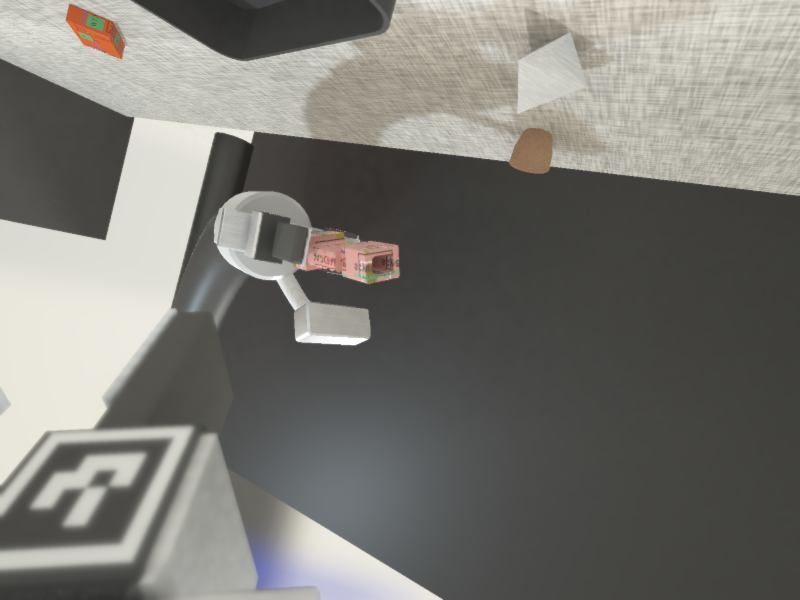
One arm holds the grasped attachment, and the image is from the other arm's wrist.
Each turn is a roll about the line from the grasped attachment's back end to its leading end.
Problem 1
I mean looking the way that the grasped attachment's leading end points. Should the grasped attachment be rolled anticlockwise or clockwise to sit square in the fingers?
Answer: Anticlockwise

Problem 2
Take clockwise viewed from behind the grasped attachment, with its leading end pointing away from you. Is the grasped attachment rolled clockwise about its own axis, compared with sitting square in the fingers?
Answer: Yes

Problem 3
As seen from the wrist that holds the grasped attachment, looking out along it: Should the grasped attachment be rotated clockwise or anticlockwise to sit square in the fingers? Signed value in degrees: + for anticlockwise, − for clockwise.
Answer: 18
